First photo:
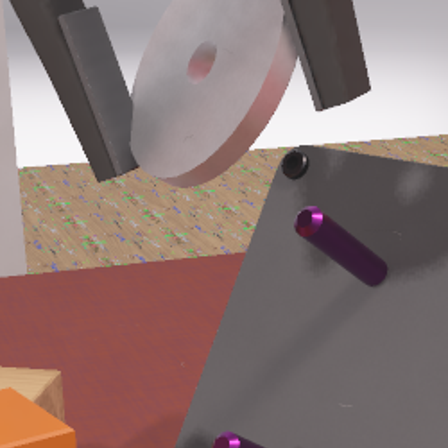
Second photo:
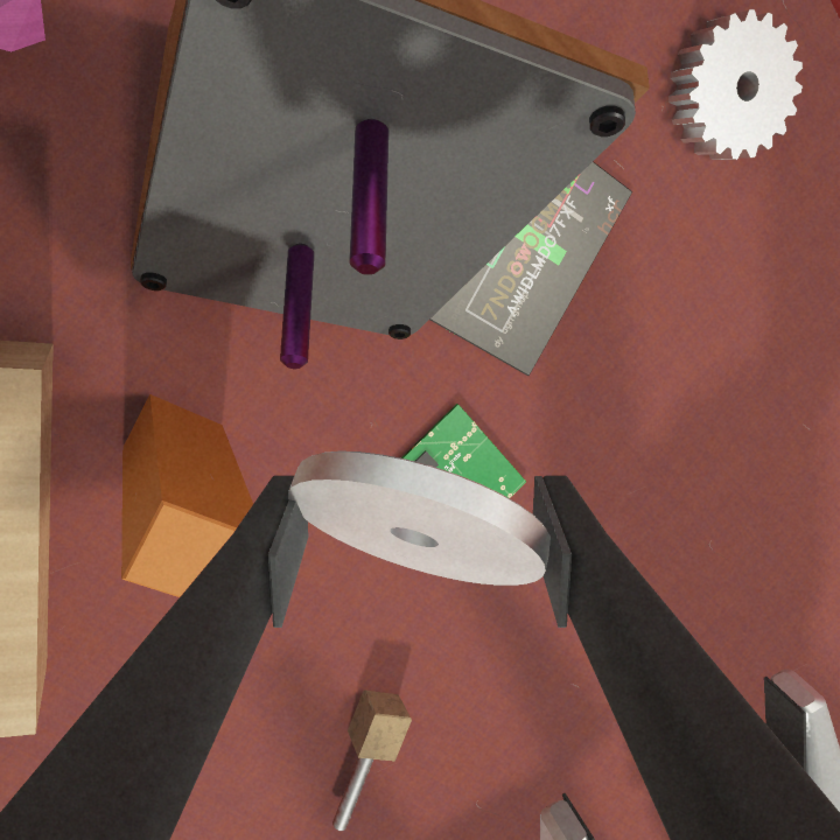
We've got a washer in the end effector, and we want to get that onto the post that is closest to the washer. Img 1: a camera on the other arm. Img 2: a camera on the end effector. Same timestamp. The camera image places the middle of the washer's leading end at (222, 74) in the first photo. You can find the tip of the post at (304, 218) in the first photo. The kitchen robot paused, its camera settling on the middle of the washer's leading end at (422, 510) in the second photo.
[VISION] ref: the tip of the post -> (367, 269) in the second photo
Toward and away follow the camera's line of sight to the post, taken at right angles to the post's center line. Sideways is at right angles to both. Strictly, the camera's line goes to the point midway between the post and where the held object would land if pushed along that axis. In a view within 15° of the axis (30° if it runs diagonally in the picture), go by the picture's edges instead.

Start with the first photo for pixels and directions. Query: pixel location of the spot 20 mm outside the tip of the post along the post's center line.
(249, 176)

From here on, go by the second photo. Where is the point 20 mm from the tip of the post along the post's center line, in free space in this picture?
(363, 374)

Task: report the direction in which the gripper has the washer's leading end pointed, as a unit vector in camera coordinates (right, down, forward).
[0.28, -0.87, 0.40]

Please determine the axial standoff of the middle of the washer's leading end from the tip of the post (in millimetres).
44.2 mm

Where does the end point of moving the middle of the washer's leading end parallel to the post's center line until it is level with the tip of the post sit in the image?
(424, 256)

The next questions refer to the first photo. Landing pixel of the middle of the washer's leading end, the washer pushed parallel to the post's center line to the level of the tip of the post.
(349, 183)

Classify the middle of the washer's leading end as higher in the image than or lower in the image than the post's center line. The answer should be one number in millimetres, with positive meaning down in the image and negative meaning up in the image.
-10.4

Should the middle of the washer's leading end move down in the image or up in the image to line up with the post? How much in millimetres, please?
Down, 10.4 mm

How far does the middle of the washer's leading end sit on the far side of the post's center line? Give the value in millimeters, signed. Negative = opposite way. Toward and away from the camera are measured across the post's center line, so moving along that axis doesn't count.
-3.4

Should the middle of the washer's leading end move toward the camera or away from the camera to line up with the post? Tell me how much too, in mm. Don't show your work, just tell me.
Away, 3.4 mm

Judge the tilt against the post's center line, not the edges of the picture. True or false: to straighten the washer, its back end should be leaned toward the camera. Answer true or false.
true

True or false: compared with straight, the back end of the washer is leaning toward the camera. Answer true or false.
false

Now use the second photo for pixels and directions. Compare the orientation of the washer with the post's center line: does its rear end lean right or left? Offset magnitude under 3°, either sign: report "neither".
Left

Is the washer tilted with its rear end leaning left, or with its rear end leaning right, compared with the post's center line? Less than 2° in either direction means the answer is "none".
Left
